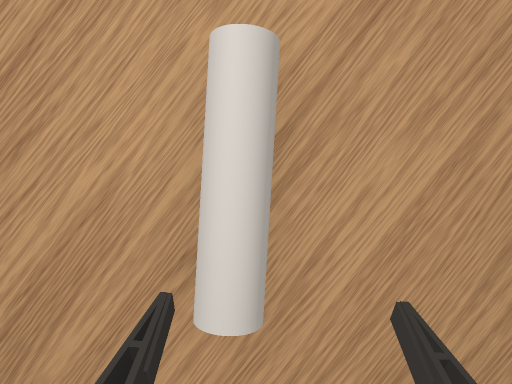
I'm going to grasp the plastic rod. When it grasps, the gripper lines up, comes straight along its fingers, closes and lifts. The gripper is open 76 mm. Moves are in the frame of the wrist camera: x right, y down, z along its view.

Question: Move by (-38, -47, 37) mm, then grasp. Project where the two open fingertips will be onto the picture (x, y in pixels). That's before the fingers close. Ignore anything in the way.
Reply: (110, 173) and (275, 179)

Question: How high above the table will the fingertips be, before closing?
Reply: 32 mm

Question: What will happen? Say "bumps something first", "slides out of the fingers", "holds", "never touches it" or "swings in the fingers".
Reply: slides out of the fingers

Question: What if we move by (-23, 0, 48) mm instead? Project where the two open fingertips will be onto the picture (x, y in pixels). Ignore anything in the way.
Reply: (152, 267) and (305, 273)

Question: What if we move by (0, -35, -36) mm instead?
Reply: (135, 207) and (456, 218)

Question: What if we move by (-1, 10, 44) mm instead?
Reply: (193, 292) and (351, 298)

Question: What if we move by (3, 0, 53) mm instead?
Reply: (205, 266) and (354, 272)

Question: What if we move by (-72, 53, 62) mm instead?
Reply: (70, 360) and (210, 366)
